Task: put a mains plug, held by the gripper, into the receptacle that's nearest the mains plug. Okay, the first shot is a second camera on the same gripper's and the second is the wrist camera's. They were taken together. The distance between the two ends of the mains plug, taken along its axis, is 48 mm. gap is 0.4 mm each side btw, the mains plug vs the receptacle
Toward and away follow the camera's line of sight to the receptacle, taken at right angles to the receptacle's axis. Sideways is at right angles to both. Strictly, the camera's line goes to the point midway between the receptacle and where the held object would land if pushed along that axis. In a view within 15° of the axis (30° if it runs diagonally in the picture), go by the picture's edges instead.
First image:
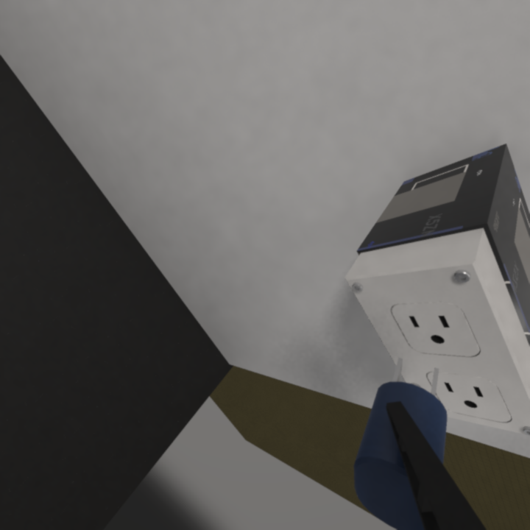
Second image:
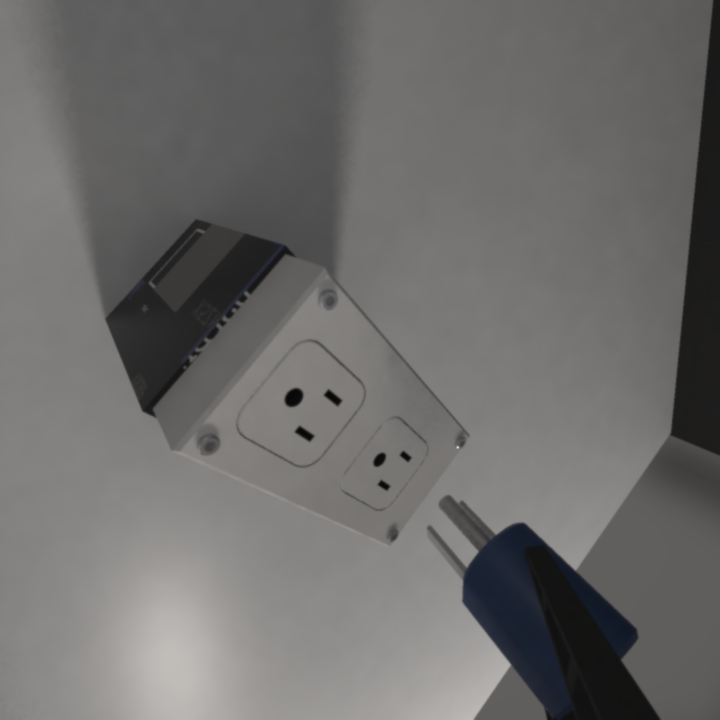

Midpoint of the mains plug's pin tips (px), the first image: [416, 376]
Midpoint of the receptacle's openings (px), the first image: [432, 330]
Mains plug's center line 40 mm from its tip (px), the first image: [397, 472]
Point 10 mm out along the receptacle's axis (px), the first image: [427, 346]
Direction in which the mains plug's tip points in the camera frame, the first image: [0.52, -0.48, 0.71]
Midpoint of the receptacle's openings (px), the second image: [388, 465]
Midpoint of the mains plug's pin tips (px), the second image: [443, 509]
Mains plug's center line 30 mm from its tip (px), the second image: [527, 602]
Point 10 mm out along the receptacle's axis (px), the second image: [407, 482]
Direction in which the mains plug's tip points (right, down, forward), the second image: [-0.54, -0.50, 0.68]
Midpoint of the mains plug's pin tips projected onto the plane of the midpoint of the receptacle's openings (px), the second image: [388, 463]
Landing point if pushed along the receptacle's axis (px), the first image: [431, 331]

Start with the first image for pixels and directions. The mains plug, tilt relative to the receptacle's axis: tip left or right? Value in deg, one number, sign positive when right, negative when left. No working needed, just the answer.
-4

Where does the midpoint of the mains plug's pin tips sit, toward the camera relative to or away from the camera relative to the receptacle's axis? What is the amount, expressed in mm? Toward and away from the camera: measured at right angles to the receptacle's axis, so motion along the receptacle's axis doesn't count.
Away, 1 mm

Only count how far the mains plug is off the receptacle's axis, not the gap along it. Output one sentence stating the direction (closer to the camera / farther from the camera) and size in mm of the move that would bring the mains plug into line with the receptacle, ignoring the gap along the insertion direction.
Move it 1 mm closer to the camera.

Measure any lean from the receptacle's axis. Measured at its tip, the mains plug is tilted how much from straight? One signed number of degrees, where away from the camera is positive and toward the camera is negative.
+9°

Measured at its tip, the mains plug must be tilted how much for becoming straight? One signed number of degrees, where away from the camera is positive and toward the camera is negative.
-9°

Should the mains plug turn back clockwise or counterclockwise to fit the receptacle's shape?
counterclockwise
